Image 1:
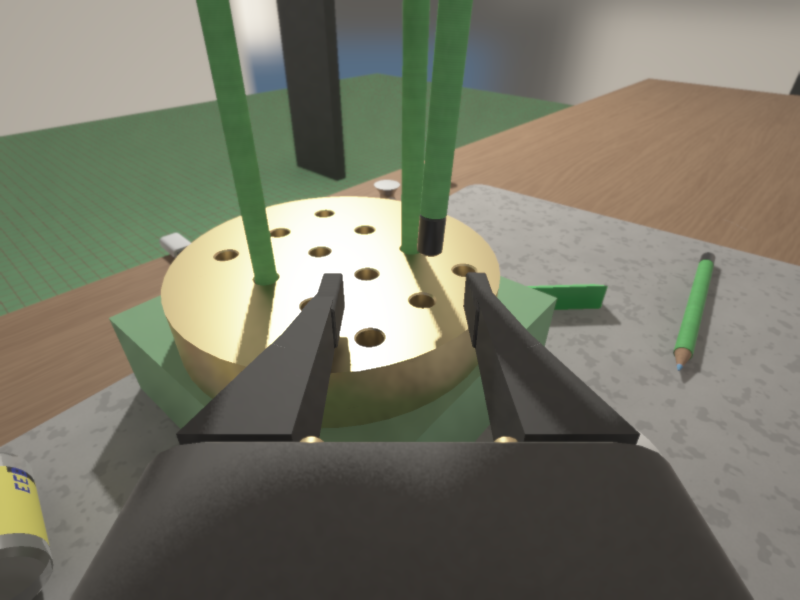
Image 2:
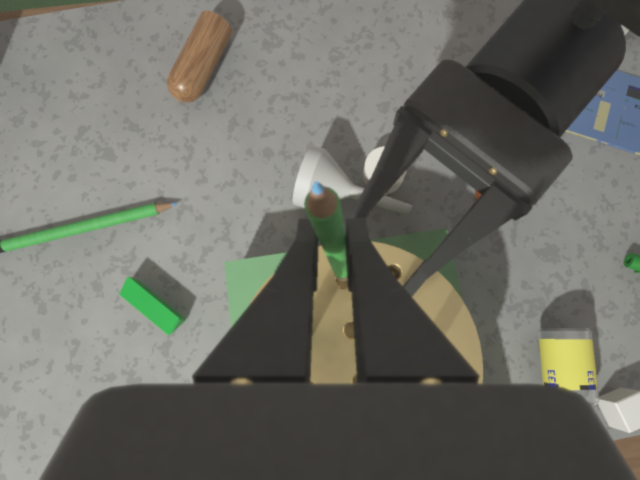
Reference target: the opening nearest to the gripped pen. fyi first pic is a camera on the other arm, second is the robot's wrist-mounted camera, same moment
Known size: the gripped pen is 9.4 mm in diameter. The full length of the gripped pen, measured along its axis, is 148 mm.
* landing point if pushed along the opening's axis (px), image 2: (341,278)
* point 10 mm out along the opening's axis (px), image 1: (422,278)
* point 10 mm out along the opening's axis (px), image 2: (344,277)

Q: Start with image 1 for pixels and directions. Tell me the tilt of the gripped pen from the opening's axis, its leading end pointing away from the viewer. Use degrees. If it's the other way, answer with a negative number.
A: -3

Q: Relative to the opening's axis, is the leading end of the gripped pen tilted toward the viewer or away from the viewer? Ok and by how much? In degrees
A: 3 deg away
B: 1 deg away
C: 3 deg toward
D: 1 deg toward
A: C
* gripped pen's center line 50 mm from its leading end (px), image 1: (444,104)
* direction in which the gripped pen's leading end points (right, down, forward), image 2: [0.07, 0.20, 0.98]
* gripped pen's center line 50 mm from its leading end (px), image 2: (338,257)
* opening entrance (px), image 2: (344,280)
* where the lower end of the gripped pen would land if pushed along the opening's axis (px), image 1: (427,300)

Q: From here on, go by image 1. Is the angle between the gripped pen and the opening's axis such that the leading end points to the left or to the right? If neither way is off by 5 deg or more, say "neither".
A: neither

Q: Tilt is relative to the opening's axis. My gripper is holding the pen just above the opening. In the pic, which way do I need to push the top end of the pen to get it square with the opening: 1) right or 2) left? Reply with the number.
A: 2
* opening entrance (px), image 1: (422,300)
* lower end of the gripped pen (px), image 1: (429,252)
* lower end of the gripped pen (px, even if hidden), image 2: (343,273)

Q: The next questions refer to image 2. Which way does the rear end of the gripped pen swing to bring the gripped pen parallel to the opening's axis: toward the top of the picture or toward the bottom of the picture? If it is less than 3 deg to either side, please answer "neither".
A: neither

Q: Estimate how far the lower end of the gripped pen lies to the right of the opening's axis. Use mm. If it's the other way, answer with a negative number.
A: -1.5

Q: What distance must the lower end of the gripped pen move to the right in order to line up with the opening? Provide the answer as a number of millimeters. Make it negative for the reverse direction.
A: 1.5
